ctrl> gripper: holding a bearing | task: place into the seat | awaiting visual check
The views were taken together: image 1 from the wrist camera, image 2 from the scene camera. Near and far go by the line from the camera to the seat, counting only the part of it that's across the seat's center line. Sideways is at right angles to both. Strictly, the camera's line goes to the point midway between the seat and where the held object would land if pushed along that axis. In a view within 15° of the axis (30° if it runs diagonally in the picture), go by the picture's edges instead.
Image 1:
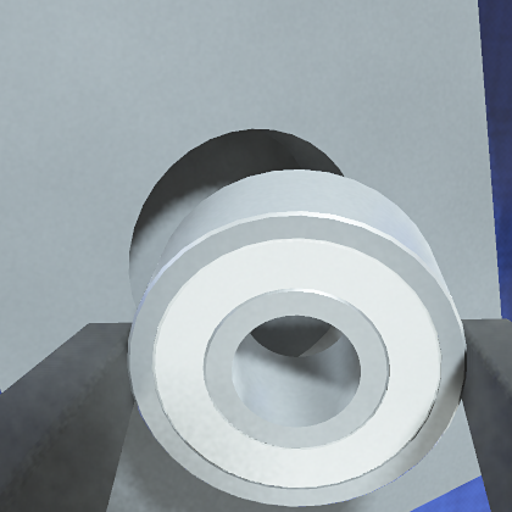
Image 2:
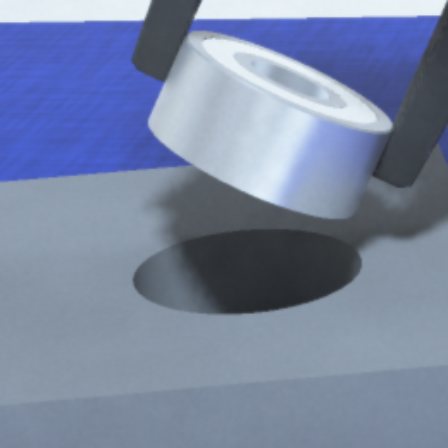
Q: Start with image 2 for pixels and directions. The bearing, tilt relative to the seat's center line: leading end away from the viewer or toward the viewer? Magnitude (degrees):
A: 3 deg toward
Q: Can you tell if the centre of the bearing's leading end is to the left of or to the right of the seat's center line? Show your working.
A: Leading end at [251, 164], seat at [247, 269]
Gap along the axis ≈ 15.1 mm
Pushed straight in, it lands at [259, 263]
Its miss has a component of 12.6 px to the right
Scale that way ≈ 6.86 px/mm
Offset = 12.6 / 6.86 = 1.8 mm
So: right
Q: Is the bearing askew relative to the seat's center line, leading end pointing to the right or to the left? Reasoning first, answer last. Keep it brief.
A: Leading end at [251, 164]
10 mm back along its center line: [279, 102]
If it were straight, that would be at [246, 98]
The difference has a component of 32.7 px to the right
At about 6.93 px/mm, that's 32.7 / 6.93 = 4.7 mm
Its rear end leans asin(4.7 / 10) = 28° that way, so its leading end points to the left
So: left
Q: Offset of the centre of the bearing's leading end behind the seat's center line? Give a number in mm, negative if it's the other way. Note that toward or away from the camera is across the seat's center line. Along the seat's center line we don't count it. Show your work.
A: Image 2: leading end at [251, 164], seat at [247, 269]
Image 1: leading end at [296, 309], seat at [254, 257]
Let g be the gap along the axis, d the offset away from image 2's camera, and s the offset to the right in image 2
s ≈ 1.8 mm
In image 2 it looks 14.8 mm out along the axis: 0.93 g + 0.36 d = 14.8
In image 1 it looks 2.7 mm across the axis (down is positive): 0.72 d + 0.69 s = 2.7
Solving: g = 15.1 mm, d = 2.0 mm
So: 2.0
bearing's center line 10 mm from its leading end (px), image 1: [296, 353]
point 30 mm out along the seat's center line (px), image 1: [381, 330]
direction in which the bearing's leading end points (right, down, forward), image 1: [0.03, -0.37, 0.93]
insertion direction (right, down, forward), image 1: [-0.44, -0.22, 0.87]
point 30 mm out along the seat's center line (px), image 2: [231, 70]
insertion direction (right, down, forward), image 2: [0.07, 0.98, 0.18]
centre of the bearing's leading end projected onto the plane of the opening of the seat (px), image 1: [244, 274]
